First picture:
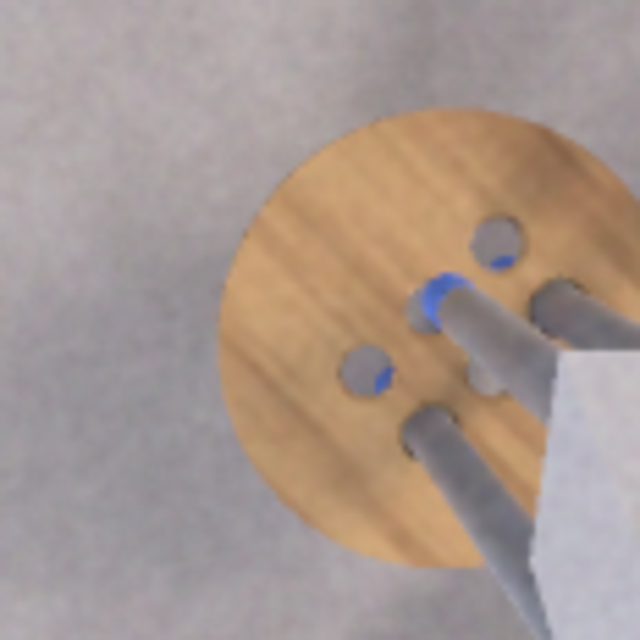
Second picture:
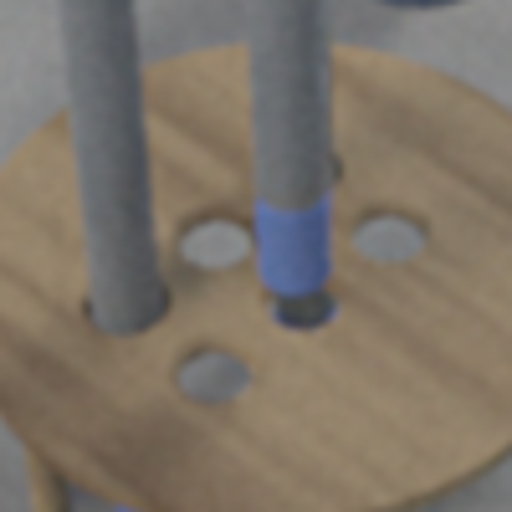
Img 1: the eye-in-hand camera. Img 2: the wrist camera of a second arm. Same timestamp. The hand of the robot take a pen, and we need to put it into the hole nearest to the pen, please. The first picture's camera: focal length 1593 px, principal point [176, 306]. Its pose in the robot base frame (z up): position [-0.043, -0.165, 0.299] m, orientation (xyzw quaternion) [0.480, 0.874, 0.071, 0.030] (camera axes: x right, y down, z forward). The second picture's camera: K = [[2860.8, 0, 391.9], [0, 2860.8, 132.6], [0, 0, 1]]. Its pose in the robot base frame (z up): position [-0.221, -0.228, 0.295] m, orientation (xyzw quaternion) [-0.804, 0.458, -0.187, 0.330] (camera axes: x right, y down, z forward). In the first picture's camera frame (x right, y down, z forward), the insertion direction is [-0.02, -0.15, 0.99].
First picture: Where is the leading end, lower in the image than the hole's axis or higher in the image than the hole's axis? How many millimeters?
3.0 mm higher
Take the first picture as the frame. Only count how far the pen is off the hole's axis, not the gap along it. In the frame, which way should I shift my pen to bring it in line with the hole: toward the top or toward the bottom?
bottom
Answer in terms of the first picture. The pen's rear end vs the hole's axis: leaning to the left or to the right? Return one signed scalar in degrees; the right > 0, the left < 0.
0
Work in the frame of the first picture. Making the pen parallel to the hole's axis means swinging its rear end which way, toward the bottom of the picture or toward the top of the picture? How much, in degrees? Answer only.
0°
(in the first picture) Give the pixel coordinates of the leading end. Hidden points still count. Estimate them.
[447, 298]
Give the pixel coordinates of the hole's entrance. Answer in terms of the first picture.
[433, 309]
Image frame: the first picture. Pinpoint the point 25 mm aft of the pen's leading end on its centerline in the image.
[478, 324]
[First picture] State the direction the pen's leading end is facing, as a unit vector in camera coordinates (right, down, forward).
[-0.02, -0.15, 0.99]
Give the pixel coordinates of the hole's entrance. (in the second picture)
[303, 297]
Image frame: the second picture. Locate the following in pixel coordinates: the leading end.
[295, 273]
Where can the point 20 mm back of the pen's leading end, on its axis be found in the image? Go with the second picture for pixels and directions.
[290, 153]
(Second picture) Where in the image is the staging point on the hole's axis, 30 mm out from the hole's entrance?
[296, 119]
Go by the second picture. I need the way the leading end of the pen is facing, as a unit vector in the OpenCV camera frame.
[0.00, 0.70, 0.71]
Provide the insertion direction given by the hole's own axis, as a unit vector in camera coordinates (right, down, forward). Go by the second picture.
[0.00, 0.70, 0.71]
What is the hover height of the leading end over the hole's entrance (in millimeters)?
7.8
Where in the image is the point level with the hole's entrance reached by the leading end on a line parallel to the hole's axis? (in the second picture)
[297, 317]
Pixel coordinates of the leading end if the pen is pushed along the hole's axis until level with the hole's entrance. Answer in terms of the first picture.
[438, 291]
